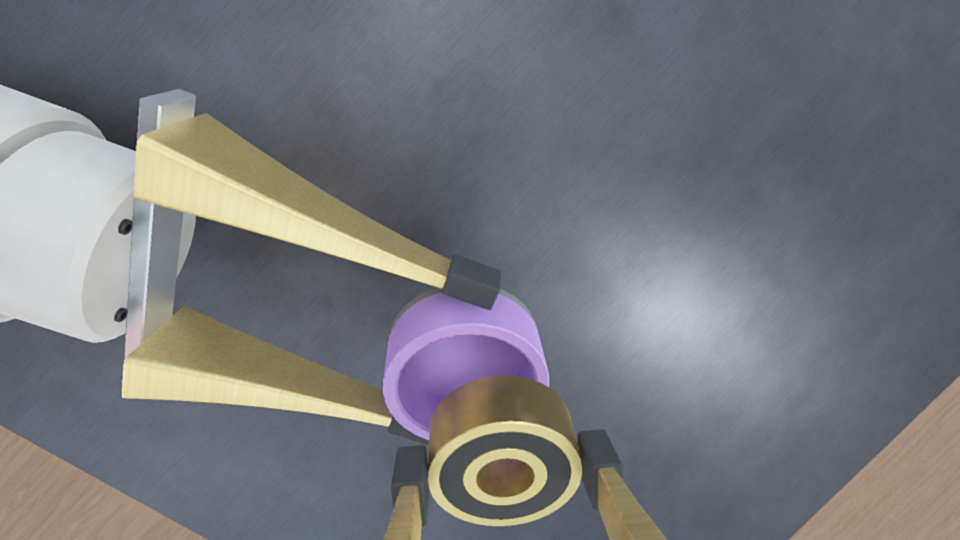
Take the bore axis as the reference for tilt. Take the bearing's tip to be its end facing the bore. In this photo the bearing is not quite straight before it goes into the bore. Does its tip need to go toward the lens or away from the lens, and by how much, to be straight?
Toward the lens, 2°
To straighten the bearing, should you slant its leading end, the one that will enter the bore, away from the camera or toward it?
toward
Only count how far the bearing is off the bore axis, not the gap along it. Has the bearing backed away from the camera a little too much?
Yes
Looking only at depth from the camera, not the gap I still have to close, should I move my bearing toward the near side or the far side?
Toward the near side.
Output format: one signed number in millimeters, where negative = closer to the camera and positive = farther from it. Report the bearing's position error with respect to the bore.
6.4
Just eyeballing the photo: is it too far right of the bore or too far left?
It's too far right.
